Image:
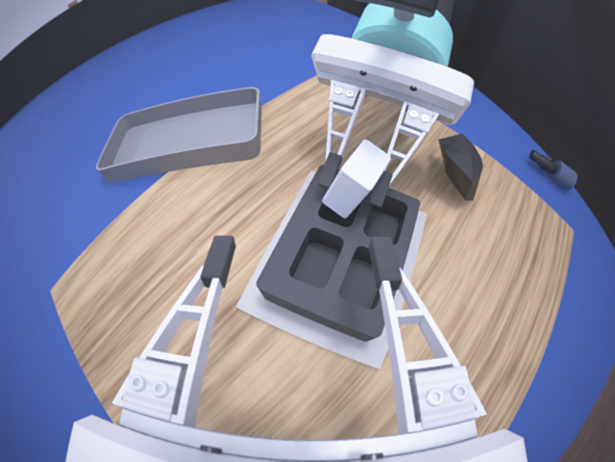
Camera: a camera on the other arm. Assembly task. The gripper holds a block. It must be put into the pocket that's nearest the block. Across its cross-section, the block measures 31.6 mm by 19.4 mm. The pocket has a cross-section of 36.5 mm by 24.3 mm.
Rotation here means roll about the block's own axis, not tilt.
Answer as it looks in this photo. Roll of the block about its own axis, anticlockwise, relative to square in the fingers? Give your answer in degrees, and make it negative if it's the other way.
-9

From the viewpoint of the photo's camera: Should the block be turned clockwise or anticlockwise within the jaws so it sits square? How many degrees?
9° anticlockwise
